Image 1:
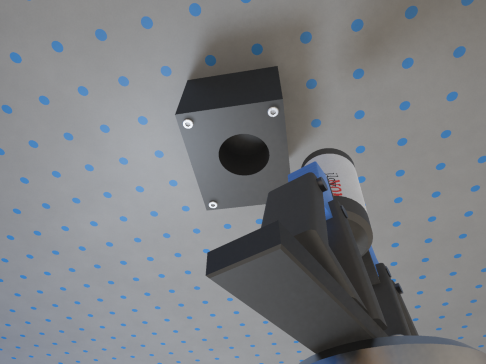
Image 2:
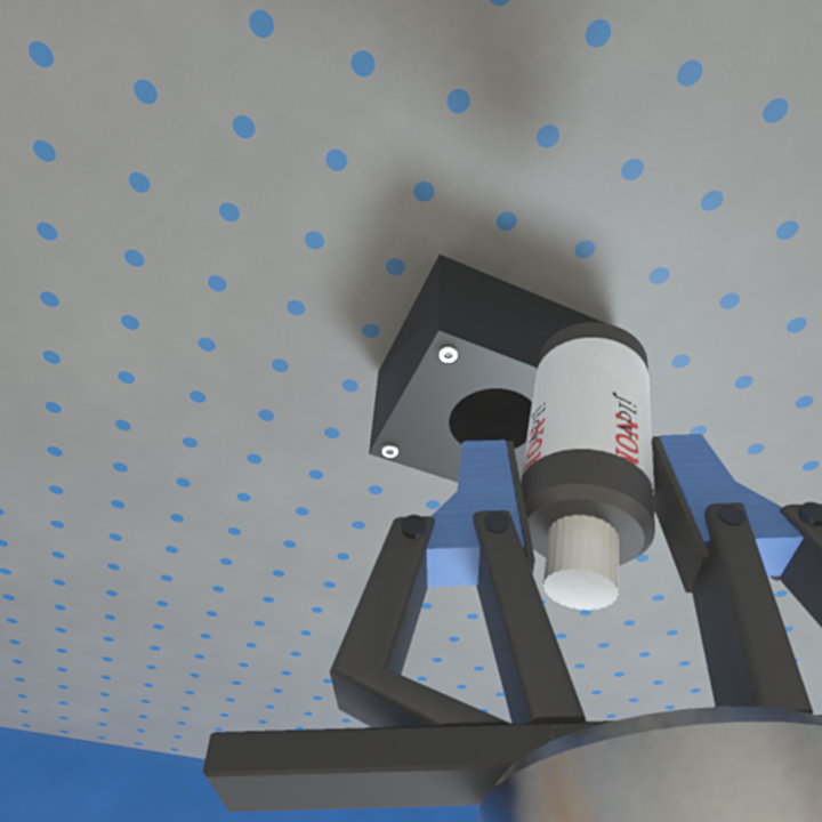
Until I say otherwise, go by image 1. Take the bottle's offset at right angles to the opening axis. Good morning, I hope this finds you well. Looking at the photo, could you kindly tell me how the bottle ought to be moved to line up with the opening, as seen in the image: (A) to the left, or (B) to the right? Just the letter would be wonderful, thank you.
A

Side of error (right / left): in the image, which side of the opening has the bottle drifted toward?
Right

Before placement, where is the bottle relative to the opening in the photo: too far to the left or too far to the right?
It's too far to the right.

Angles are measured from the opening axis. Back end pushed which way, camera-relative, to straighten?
Away from the camera.

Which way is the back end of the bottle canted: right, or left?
It's canted left.

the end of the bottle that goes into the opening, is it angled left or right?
right
